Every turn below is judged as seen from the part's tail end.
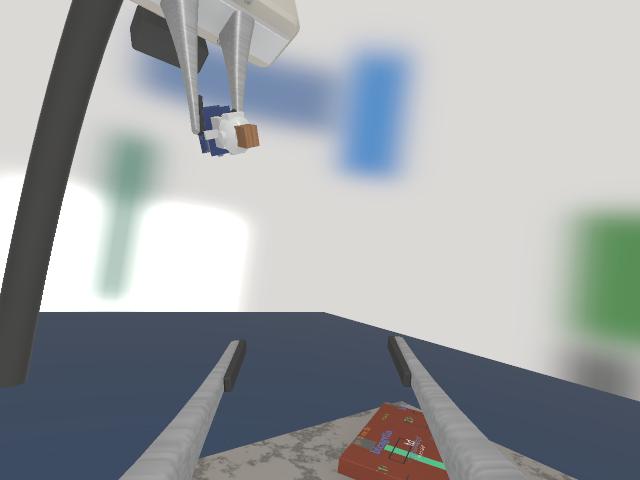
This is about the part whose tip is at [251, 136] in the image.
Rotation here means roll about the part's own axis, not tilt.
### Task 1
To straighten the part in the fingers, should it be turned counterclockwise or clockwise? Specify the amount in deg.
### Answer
Counterclockwise, 27 degrees
